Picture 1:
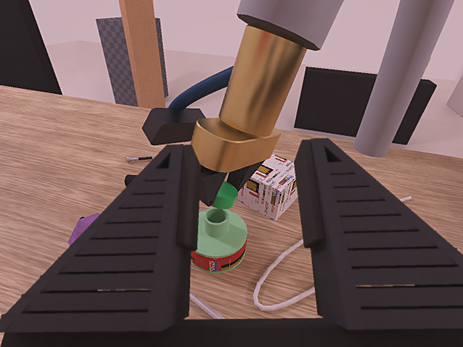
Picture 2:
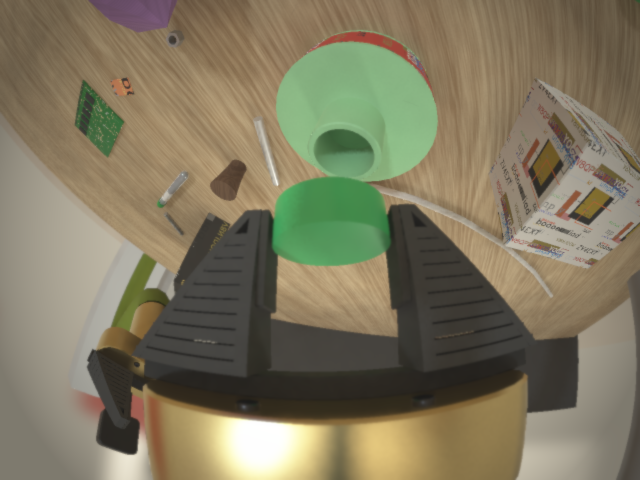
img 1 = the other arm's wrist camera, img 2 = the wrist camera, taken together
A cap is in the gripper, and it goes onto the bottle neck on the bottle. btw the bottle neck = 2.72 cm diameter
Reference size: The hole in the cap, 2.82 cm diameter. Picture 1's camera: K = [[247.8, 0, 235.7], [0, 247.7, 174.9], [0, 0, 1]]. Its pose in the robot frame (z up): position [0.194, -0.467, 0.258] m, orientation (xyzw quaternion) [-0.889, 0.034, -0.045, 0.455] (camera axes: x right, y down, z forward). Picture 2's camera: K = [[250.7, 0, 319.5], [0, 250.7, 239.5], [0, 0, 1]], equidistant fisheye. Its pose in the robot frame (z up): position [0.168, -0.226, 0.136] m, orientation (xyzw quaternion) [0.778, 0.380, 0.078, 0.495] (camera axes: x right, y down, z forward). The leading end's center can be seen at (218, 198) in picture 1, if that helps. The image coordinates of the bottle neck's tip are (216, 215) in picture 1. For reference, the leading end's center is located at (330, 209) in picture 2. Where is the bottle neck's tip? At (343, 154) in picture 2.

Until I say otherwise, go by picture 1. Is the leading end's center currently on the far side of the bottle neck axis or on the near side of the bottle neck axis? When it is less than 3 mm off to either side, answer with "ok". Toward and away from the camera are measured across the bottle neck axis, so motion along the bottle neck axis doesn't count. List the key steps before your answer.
Picture 1: leading end at (218, 198), bottle neck at (216, 215)
Picture 2: leading end at (330, 209), bottle neck at (343, 154)
Let g be the gap along the axis, d the offset away from picture 1's camera, and s the offset to the right in picture 1
s ≈ 1.9 mm
In picture 1 it looks 16.7 mm out along the axis: 0.71 g + 0.71 d = 16.7
In picture 2 it looks 16.8 mm out along the axis: 0.64 g - 0.62 d + 0.46 s = 16.8
Solving: g = 24.2 mm, d = -0.7 mm
So: ok
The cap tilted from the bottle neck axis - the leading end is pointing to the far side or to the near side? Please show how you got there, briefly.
Leading end at (218, 198)
10 mm back along its center line: (221, 191)
If it were straight, that would be at (218, 191)
The difference has a component of 0.6 px to the far side
At about 0.64 px/mm, that's 0.6 / 0.64 = 0.9 mm
Its tail end leans asin(0.9 / 10) = 5° that way, so its leading end points to the near side
So: Near side
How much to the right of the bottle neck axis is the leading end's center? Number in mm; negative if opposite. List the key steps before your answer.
Leading end at (218, 198), bottle neck at (216, 215)
Gap along the axis ≈ 24.3 mm
Pushed straight on, it lands at (218, 215)
Its miss has a component of 1.8 px right
Scale that way ≈ 0.93 px/mm
Offset = 1.8 / 0.93 = 1.9 mm
So: 1.9
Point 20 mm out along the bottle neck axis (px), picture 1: (216, 201)
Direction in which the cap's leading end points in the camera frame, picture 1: [-0.32, 0.83, 0.45]
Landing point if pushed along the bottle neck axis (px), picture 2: (345, 159)
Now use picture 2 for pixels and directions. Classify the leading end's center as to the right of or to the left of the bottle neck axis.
Right
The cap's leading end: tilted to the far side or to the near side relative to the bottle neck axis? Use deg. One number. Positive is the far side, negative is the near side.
-5
